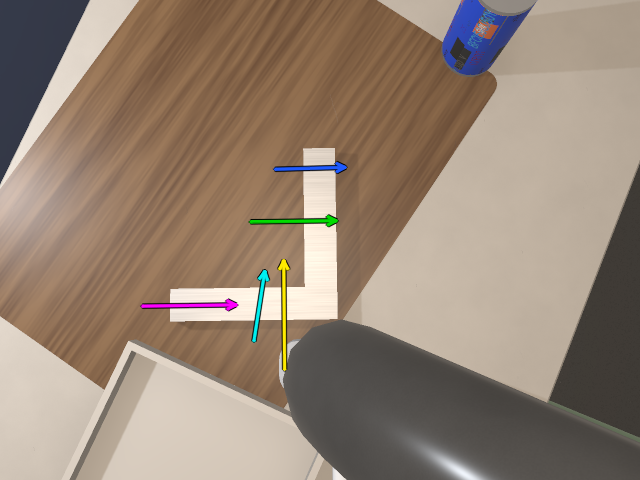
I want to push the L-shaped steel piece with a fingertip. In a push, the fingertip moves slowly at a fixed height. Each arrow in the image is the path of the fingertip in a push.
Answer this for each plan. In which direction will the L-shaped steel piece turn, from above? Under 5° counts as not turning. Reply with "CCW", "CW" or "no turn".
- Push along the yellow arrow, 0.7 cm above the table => no turn
